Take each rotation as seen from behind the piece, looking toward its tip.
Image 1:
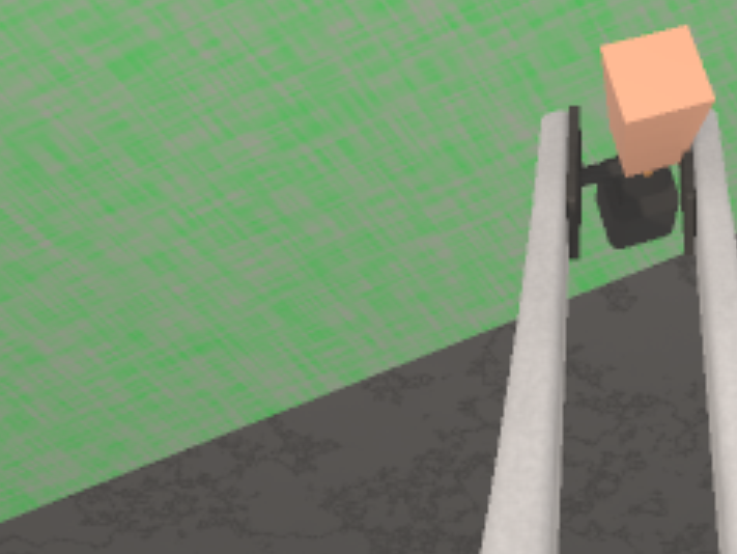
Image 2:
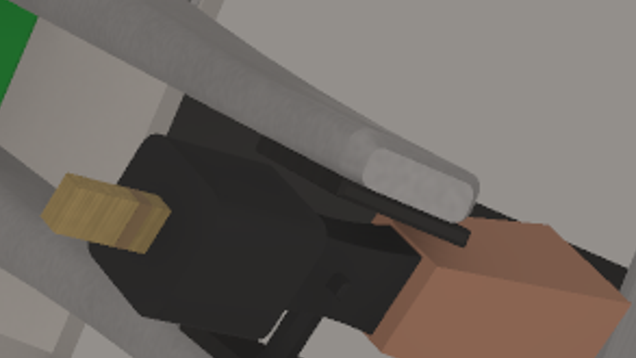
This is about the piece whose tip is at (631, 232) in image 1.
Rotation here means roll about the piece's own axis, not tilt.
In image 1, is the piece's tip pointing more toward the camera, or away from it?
Away
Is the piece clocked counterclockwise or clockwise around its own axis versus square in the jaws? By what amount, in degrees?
16° counterclockwise
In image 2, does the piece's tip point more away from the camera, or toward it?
Toward
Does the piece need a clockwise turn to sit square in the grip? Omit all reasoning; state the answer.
Yes
